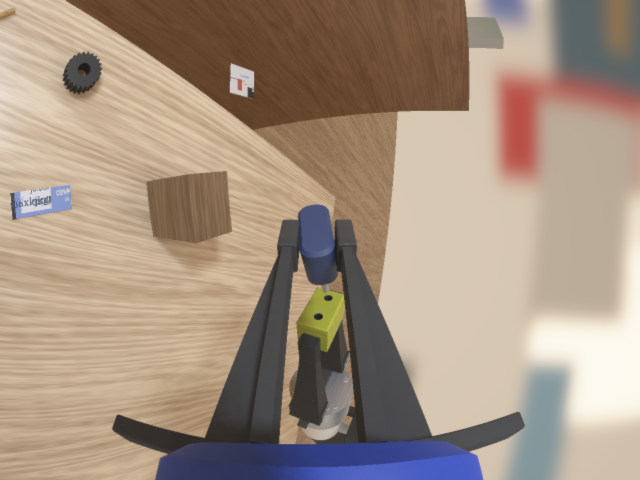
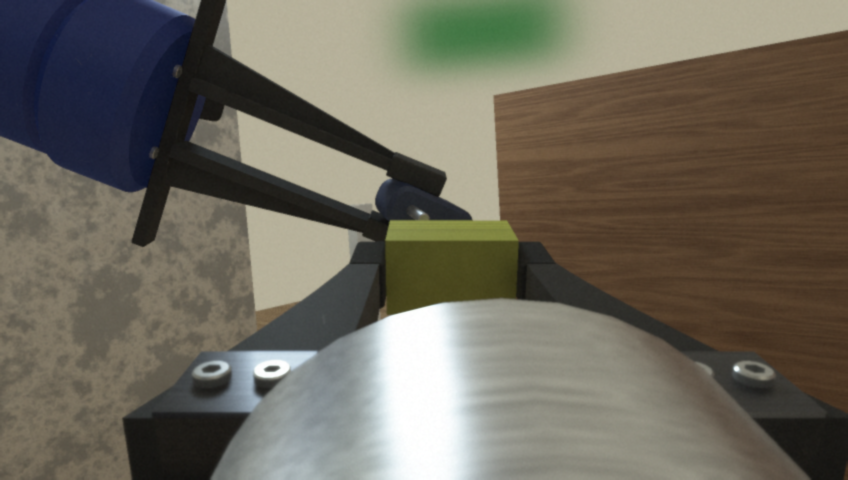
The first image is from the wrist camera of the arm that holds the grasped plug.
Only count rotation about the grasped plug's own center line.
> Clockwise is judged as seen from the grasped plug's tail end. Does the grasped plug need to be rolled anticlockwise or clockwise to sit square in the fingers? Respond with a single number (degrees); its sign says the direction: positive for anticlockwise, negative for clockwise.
-4
